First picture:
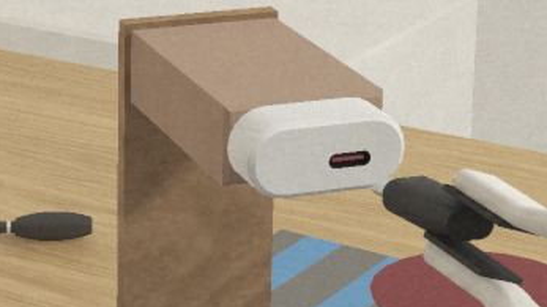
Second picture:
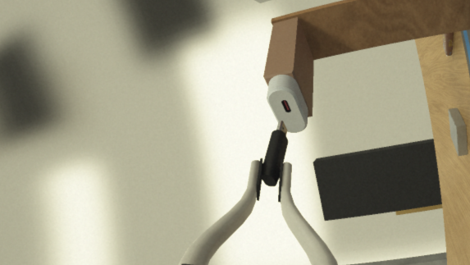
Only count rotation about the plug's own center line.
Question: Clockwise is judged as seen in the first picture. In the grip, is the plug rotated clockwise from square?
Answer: No
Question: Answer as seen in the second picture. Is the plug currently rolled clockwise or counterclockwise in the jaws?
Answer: Counterclockwise
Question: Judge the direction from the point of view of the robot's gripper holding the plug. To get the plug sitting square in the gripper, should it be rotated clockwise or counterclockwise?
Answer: Clockwise
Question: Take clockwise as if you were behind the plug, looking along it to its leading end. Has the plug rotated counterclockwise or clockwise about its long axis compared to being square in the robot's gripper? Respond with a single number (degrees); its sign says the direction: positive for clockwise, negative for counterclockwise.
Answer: -21
